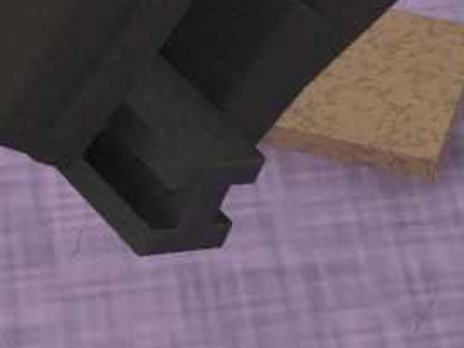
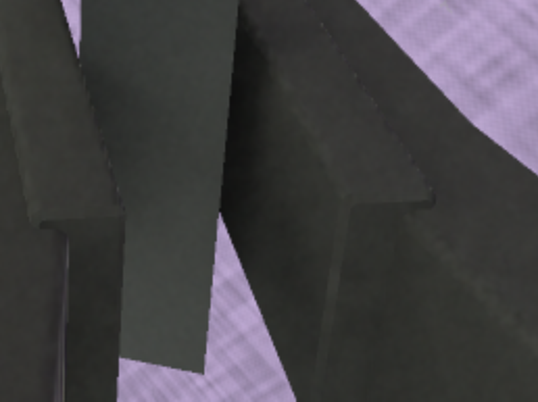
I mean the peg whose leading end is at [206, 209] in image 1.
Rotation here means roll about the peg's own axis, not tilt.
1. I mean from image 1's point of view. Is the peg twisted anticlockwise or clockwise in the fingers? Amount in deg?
17° anticlockwise
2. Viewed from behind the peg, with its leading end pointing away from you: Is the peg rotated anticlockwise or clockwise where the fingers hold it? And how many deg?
17° clockwise
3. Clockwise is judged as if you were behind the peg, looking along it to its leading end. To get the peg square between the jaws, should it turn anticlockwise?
yes
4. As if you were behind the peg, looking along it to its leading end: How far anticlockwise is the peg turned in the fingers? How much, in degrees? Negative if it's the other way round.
-17
